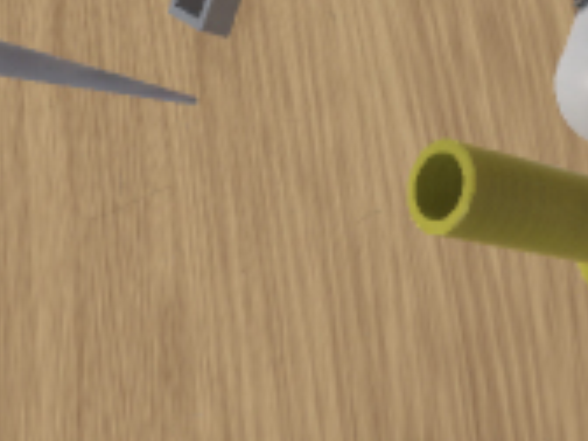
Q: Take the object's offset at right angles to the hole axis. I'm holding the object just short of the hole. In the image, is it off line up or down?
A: up

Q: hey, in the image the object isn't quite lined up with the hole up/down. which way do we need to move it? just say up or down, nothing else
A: down

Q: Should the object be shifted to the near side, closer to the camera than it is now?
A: Yes
